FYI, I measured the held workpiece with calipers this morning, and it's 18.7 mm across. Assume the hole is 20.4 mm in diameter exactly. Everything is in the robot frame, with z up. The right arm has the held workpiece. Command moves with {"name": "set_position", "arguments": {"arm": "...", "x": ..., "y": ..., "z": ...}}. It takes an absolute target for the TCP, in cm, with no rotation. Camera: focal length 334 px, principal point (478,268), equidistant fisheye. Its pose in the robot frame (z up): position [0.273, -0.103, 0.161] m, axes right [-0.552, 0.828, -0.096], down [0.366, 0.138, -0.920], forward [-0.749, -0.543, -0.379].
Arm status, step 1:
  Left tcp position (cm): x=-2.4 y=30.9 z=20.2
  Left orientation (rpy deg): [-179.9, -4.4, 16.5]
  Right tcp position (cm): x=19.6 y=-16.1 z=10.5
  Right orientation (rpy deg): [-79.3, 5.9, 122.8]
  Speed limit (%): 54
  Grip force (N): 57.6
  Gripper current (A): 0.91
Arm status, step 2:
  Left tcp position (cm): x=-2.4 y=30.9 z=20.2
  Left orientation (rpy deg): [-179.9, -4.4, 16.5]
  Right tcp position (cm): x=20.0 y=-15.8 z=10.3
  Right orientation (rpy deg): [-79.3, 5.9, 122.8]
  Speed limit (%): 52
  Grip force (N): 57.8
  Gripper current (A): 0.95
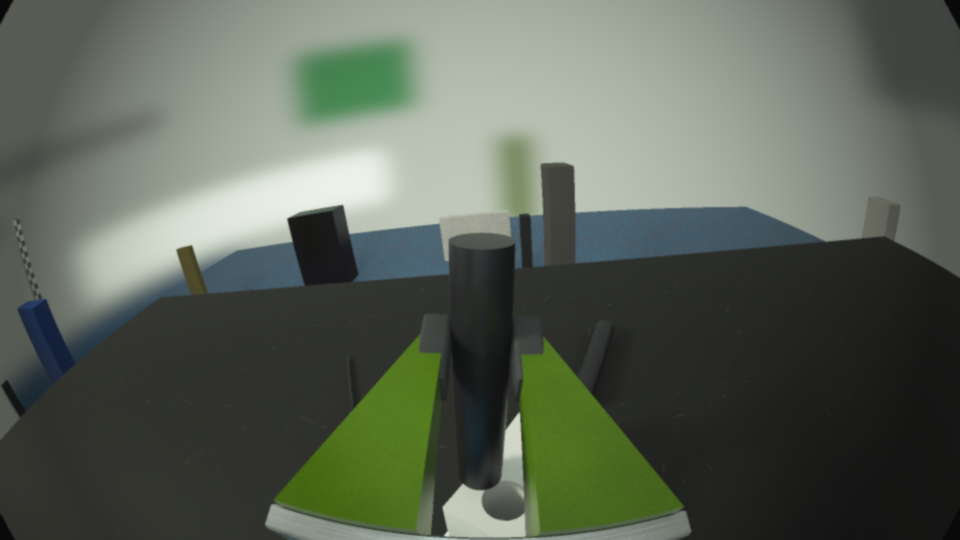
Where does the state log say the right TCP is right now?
x=20.0 y=-15.8 z=10.3
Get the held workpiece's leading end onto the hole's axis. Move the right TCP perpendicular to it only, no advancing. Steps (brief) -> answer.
Now at x=20.0 y=-15.8 z=10.3
Move by x=0.3 y=1.5 z=-0.2
x: 20.0 + 0.3 = 20.3
y: -15.8 + 1.5 = -14.3
z: 10.3 - 0.2 = 10.1
Answer: {"name": "set_position", "arguments": {"arm": "right", "x": 20.3, "y": -14.3, "z": 10.1}}
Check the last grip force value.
57.8 N
